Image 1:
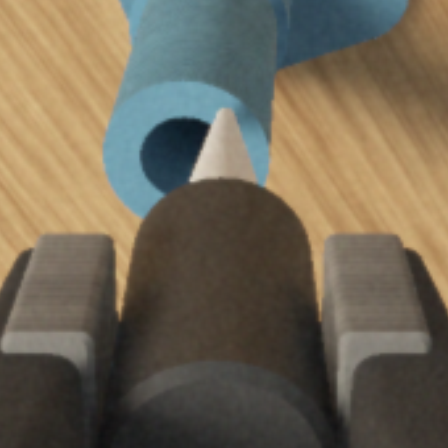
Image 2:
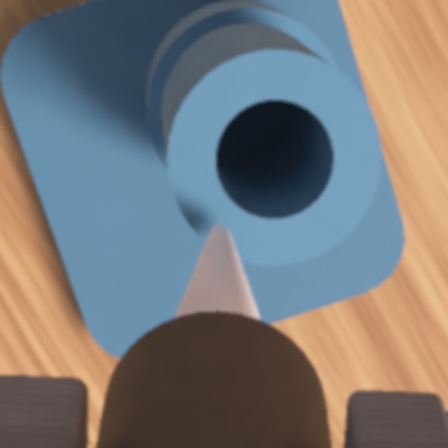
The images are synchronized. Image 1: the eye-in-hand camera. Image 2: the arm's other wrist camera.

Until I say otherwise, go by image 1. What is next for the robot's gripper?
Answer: Tilt the grasped part's back end 7° away from the viewer, pivoting on its tip. Shift the grasped part 4 mm to the left and 9 mm away from the viewer. Then guide it straight in.
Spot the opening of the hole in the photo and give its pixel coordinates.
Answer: (185, 159)
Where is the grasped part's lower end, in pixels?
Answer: (225, 116)
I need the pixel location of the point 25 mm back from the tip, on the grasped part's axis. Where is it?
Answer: (224, 181)
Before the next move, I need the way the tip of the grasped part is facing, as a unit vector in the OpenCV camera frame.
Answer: [0.00, -0.42, 0.91]
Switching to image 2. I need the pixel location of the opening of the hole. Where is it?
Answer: (274, 159)
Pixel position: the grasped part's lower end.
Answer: (219, 236)
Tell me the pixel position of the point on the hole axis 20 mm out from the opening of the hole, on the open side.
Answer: (290, 188)
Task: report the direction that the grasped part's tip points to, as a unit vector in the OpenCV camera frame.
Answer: [0.00, -0.42, 0.91]
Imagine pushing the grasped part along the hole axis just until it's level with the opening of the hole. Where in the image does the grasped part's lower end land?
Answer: (218, 231)
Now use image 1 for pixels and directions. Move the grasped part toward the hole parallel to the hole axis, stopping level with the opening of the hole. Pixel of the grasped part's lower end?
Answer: (226, 106)
